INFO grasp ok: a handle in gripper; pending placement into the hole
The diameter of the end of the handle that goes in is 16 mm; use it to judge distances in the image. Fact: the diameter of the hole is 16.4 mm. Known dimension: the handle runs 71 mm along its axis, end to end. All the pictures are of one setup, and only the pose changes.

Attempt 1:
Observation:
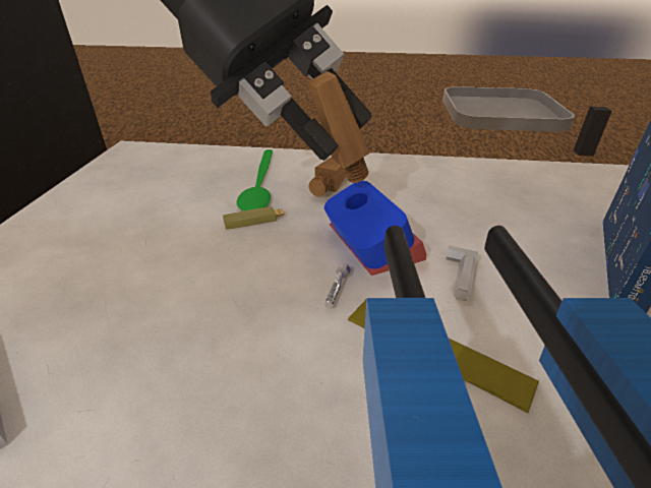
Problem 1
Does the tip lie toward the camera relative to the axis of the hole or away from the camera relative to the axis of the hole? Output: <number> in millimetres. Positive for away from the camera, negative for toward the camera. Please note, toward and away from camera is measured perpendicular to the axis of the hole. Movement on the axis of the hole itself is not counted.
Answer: 8.3
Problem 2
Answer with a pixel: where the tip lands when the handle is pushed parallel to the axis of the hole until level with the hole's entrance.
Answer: (363, 188)
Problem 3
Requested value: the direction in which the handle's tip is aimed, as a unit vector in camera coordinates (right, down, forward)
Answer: [0.35, 0.67, 0.66]

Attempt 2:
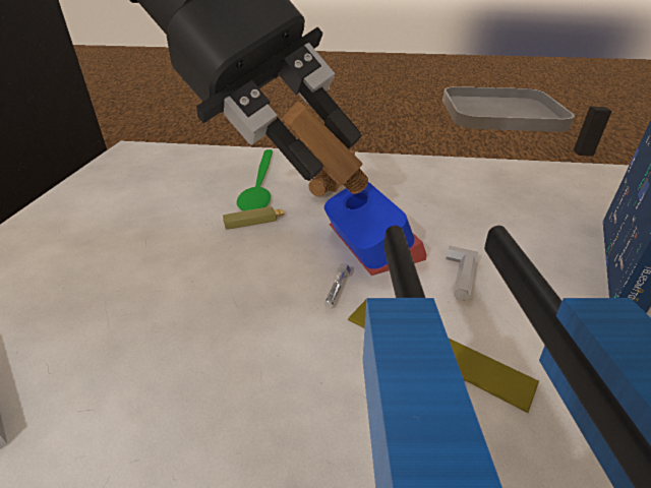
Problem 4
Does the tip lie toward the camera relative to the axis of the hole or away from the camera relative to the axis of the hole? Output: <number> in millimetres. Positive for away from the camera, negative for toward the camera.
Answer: 2.5
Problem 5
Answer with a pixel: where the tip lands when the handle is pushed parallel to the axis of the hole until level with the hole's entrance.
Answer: (363, 194)
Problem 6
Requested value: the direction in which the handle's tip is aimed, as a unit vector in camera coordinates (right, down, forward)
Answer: [0.58, 0.48, 0.66]

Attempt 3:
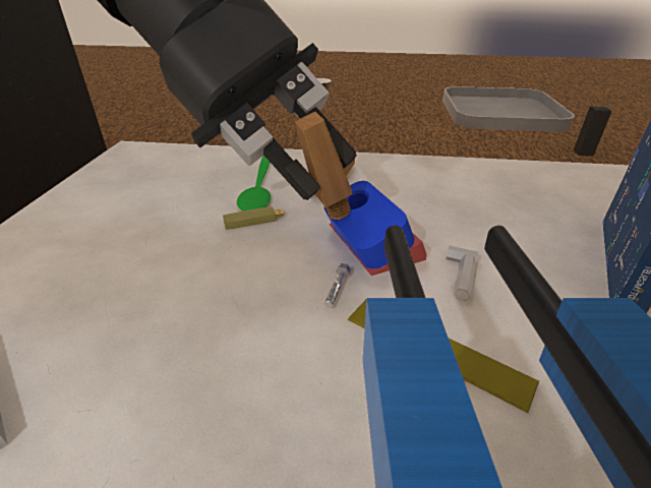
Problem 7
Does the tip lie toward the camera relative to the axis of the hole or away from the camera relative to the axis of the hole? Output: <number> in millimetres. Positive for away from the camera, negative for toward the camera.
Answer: -6.9
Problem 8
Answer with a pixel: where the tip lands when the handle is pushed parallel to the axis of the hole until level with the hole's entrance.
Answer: (340, 214)
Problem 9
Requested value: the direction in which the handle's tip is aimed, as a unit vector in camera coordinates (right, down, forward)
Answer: [0.26, 0.66, 0.71]

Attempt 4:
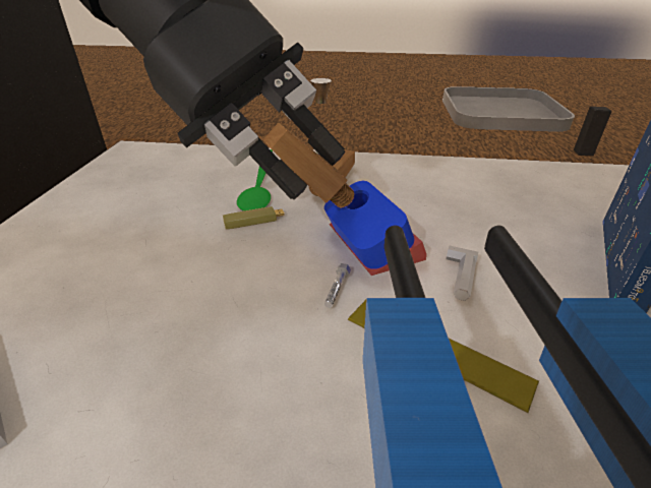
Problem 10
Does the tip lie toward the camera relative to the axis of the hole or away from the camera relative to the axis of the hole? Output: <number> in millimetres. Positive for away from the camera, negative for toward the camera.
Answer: -1.5
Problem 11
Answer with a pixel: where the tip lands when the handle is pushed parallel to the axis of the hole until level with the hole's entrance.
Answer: (348, 204)
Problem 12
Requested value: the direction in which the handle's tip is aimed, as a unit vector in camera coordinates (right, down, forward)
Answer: [0.59, 0.42, 0.69]

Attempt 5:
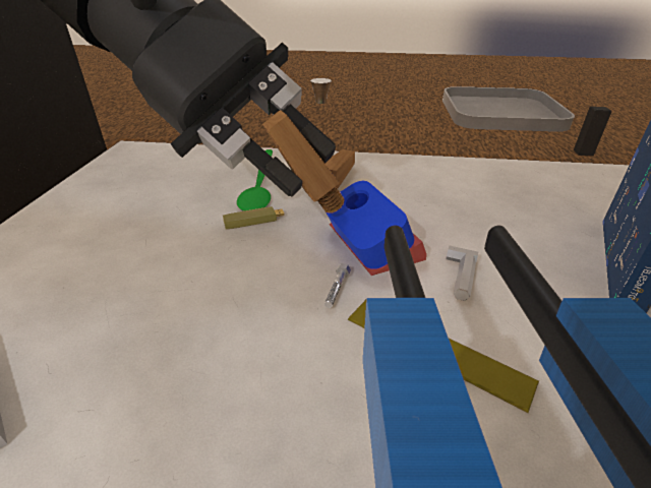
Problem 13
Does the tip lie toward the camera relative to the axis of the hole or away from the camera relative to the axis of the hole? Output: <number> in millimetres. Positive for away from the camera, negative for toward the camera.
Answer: -5.9
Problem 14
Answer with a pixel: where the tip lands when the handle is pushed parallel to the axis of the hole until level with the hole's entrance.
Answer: (339, 213)
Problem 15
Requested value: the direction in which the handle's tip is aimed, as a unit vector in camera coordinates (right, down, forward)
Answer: [0.49, 0.62, 0.61]

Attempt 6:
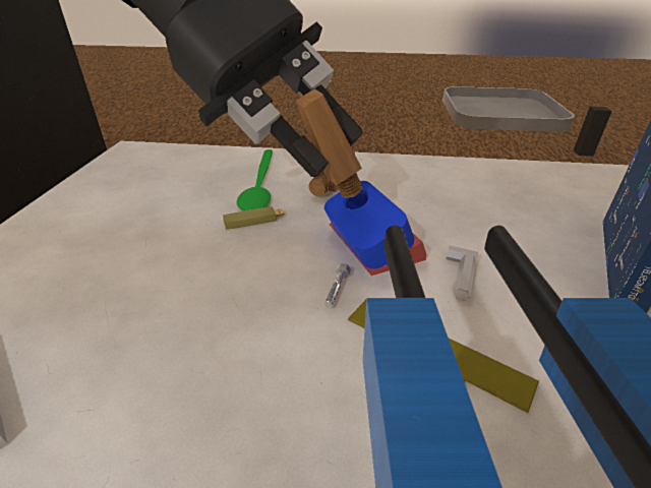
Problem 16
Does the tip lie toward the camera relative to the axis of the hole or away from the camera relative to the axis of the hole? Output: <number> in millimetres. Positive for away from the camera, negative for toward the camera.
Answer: 0.0
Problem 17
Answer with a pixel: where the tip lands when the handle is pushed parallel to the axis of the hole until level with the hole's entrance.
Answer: (355, 199)
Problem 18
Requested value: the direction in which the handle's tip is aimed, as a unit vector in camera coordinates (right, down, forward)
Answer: [0.38, 0.65, 0.66]

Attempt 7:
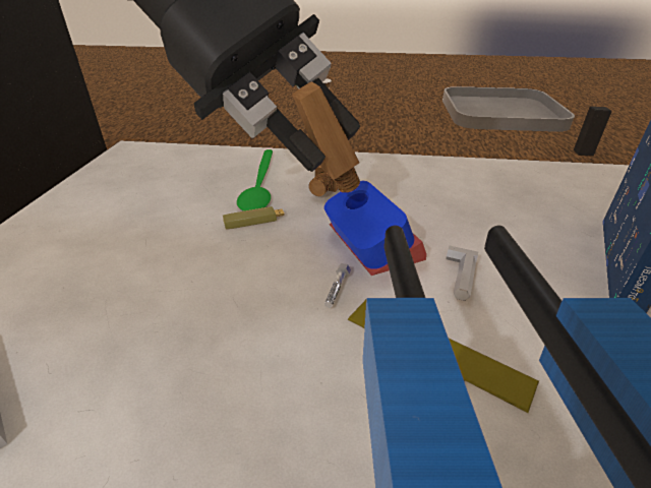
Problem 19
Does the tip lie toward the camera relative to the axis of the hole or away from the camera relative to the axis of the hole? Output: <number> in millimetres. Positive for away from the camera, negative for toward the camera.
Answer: 0.0
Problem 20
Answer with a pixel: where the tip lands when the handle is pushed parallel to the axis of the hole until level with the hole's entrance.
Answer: (356, 199)
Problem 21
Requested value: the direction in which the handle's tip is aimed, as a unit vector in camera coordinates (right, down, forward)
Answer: [0.38, 0.65, 0.66]

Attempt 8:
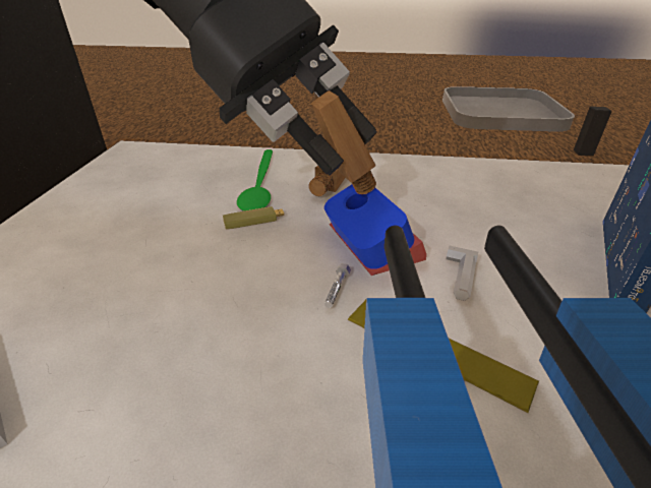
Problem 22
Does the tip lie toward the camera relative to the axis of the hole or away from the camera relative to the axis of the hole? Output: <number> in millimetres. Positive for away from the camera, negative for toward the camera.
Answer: 6.2
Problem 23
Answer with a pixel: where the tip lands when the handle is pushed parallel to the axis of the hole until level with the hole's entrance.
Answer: (366, 188)
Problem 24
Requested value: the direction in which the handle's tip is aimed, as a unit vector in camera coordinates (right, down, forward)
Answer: [0.41, 0.62, 0.67]
